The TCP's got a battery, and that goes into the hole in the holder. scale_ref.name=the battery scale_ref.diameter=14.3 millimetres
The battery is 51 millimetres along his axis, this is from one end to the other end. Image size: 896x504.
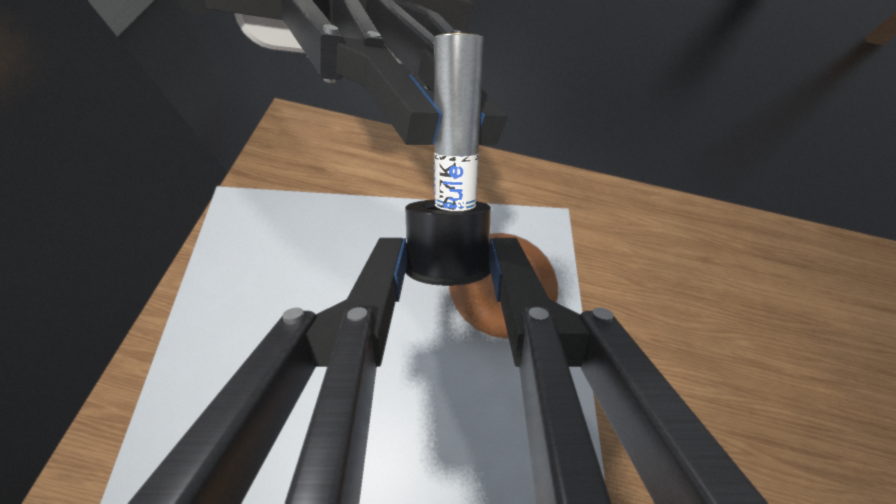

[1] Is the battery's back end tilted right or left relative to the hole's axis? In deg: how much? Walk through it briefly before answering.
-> Leading end at [455, 205]
50 mm back along its center line: [459, 36]
If it were straight, that would be at [456, 41]
The difference has a component of 2.4 px right
At about 3.4 px/mm, that's 2.4 / 3.4 = 0.7 mm
Its back end leans asin(0.7 / 50) = 1° that way, so its leading end points left
=> 1° right

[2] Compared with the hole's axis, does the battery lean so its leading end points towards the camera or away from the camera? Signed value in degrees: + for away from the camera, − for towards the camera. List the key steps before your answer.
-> If it were straight, the battery would be seen about 80° from end-on
It's seen about 72° from end-on
Its back end leans 80 - 72 = 8° towards the camera, so its leading end points away from the camera
=> 8

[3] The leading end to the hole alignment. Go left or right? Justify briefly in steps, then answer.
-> Leading end at [455, 205], hole at [447, 205]
Gap along the axis ≈ 1.0 mm
Pushed straight in, it lands at [455, 208]
Its miss has a component of 7.4 px right
Scale that way ≈ 2.82 px/mm
Offset = 7.4 / 2.82 = 2.6 mm
=> left
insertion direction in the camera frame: [0.00, 0.95, 0.30]
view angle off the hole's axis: 80°
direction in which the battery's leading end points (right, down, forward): [-0.01, 0.90, 0.43]
